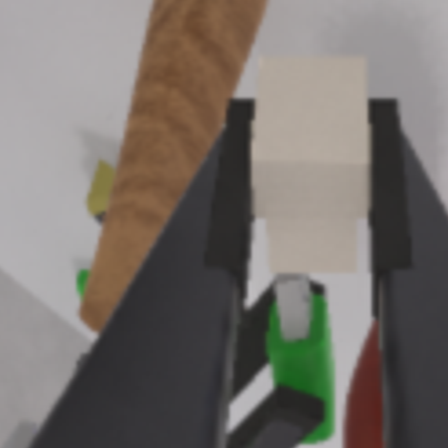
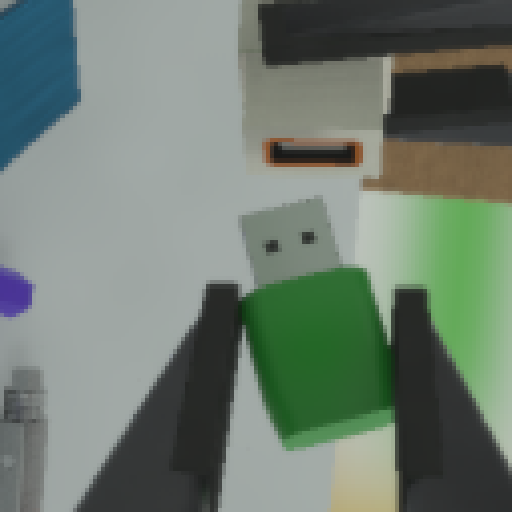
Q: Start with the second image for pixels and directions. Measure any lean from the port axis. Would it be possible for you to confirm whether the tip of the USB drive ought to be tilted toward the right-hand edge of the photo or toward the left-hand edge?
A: It ought to be tilted toward the right-hand edge.
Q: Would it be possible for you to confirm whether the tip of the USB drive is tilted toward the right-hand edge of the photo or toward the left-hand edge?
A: It is tilted toward the left-hand edge.
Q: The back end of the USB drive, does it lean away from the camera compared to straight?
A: Yes
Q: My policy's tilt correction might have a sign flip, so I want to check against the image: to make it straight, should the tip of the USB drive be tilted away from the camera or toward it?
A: The tip should be tilted away from the camera.
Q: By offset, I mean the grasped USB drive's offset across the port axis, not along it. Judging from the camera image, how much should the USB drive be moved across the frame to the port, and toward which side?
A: 4 mm toward the right
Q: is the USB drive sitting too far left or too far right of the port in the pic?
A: too far left
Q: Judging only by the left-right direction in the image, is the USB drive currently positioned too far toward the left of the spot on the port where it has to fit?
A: Yes
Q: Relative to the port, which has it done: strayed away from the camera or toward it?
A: toward
